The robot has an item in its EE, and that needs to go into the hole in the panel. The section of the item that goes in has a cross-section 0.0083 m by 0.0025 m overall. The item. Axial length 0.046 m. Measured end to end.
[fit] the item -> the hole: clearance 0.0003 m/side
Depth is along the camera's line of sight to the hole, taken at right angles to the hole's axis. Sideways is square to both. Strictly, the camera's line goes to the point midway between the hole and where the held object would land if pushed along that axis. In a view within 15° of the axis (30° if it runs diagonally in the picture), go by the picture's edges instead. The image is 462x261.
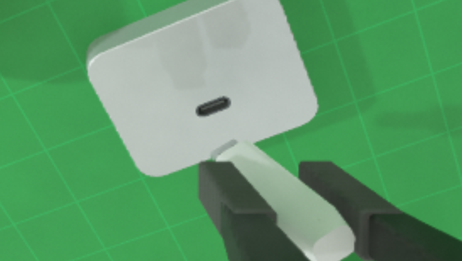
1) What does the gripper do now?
Swing the item's rear end 17° left and 11° away from the camera, pivoting on its leading end. Move the item 1.2 mm right and 3.2 mm toward the camera. Then push it straight in.
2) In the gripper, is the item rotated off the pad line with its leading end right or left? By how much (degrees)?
Left, 12°
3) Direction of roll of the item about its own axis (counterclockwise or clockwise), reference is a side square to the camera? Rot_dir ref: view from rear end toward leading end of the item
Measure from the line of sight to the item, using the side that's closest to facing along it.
Clockwise
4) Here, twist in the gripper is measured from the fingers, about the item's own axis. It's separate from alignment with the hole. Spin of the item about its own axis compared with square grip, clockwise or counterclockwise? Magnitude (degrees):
Counterclockwise, 27°
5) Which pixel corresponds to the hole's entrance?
[213, 106]
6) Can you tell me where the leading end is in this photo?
[223, 149]
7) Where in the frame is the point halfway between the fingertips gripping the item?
[265, 180]
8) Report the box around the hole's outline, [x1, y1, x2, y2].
[197, 98, 228, 115]
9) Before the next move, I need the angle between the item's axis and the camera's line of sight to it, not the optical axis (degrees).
34°
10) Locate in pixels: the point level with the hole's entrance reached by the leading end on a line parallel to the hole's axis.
[212, 116]
